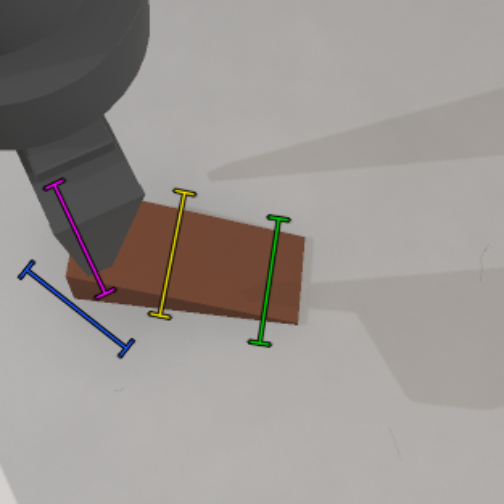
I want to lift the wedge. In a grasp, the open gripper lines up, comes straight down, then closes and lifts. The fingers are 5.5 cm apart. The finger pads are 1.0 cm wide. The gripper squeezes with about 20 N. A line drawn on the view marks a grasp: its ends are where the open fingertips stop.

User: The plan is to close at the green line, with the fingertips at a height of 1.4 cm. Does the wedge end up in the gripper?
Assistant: No.
